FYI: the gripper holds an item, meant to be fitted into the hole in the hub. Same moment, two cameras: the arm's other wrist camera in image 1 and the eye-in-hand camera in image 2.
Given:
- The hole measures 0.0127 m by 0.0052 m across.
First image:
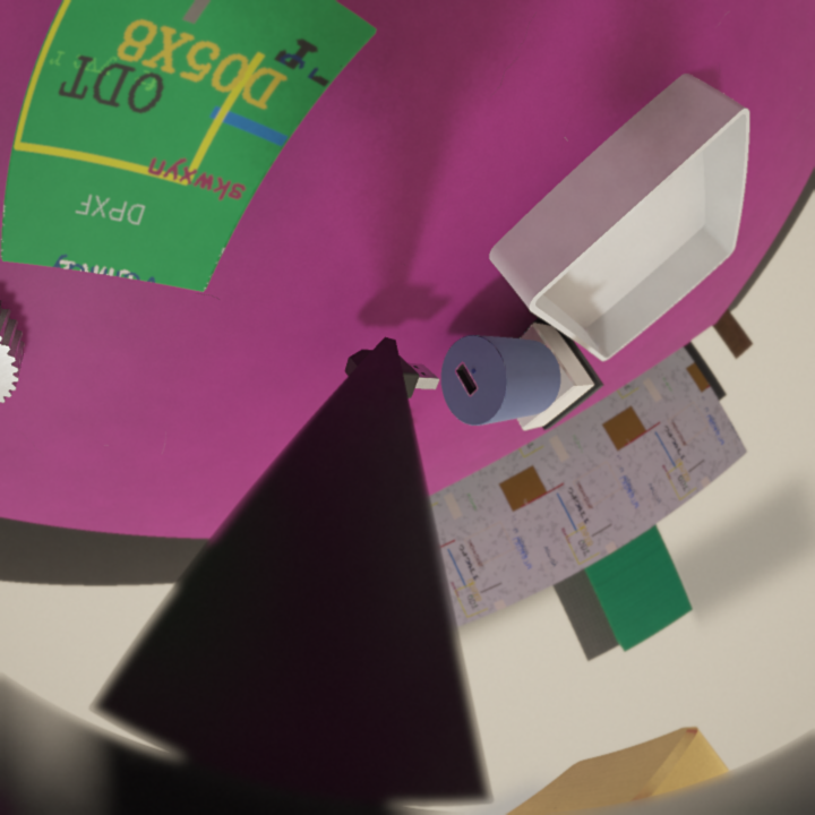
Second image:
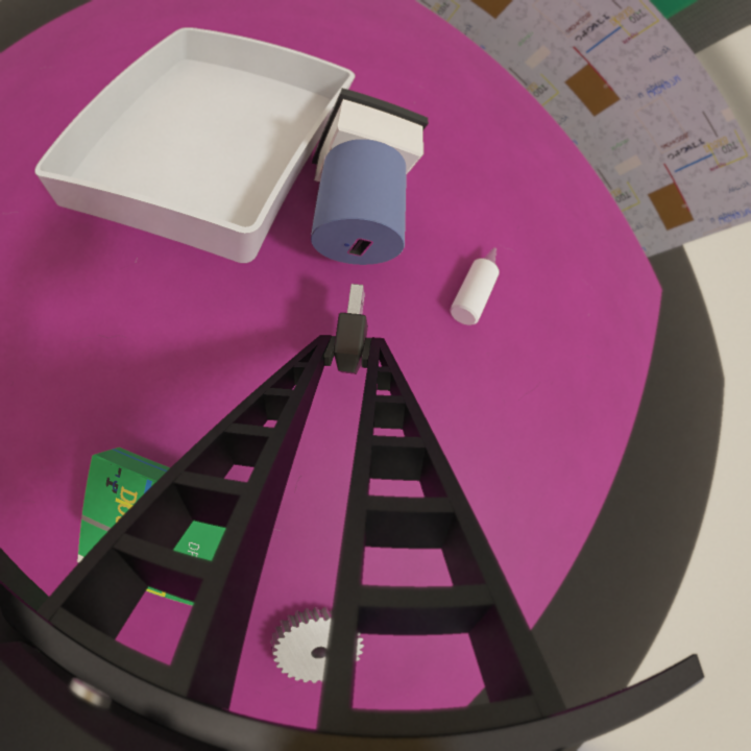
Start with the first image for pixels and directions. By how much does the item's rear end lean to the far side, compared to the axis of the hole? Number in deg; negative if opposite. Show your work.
If it were straight, the item would be seen about 49° from end-on
It's seen about 51° from end-on
Its rear end leans 51 - 49 = 2° to the far side, so its leading end points to the near side
So: 2
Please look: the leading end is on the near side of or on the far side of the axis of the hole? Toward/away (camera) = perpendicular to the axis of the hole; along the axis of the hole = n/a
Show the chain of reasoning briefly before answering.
The first image: leading end at (429, 376), hole at (466, 379)
The second image: leading end at (358, 289), hole at (359, 247)
Let g be the gap along the axis, d the offset away from the first image's camera, and s the offset downward in the first image
s ≈ -1.8 mm
In the first image it looks 14.0 mm out along the axis: 0.69 g + 0.73 d + 0.01 s = 14.0
In the second image it looks 0.8 mm across the axis (right is positive): 0.6 d + 0.8 s = 0.8
Solving: g = 16.4 mm, d = 3.7 mm
So: Far side
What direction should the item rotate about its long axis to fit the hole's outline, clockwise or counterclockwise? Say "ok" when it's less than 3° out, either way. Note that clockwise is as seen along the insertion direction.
Clockwise
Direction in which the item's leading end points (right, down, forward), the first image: [0.82, 0.00, 0.58]
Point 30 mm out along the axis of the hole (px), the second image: (353, 318)
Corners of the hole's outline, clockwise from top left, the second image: (359, 238), (371, 241), (360, 255), (348, 252)
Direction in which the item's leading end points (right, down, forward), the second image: [0.12, -0.99, 0.06]
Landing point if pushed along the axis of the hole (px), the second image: (361, 252)
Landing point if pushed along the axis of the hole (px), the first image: (459, 375)
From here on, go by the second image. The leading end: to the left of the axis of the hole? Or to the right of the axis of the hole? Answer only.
Right
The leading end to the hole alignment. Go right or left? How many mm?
Left, 0.8 mm
